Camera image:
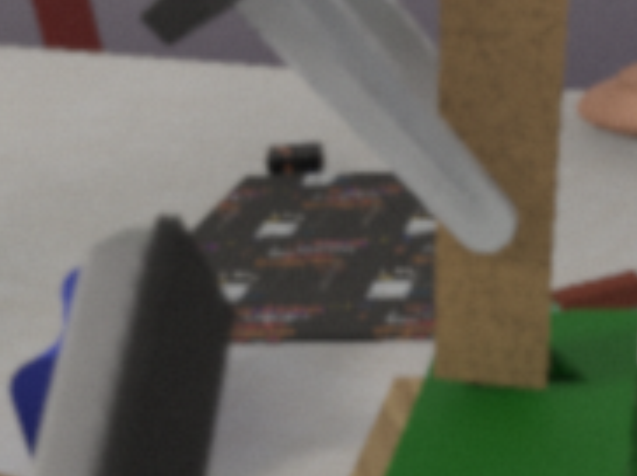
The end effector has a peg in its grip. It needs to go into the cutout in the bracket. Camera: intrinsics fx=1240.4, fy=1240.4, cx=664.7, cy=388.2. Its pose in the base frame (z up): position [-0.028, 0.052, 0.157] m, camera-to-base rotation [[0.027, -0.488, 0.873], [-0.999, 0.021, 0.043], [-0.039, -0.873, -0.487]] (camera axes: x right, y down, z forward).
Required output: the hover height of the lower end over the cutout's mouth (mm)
3 mm

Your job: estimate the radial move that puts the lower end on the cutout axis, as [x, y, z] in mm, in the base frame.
[6.2, -6.6, 0.0]

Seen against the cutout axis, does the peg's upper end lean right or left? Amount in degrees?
right, 8°

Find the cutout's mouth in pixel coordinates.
[530, 365]

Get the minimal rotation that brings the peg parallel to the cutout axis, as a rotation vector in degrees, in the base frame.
[-8, -3, 0]

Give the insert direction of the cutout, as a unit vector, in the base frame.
[0.00, 0.00, -1.00]

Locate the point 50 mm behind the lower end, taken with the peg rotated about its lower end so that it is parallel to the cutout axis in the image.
[467, 137]

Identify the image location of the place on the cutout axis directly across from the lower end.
[529, 354]

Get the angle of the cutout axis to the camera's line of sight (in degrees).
62°

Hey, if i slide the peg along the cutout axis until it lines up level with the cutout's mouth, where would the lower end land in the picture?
[496, 380]

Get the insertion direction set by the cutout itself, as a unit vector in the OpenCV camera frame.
[0.04, 0.87, 0.49]

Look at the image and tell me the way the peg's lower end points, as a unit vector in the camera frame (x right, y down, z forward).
[-0.09, 0.89, 0.44]

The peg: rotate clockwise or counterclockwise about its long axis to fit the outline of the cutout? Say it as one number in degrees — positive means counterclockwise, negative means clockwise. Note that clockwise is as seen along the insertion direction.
0

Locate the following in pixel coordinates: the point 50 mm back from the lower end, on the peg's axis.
[503, 135]

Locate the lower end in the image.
[495, 369]

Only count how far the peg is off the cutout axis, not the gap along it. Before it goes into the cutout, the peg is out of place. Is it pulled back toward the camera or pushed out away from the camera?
Pulled back
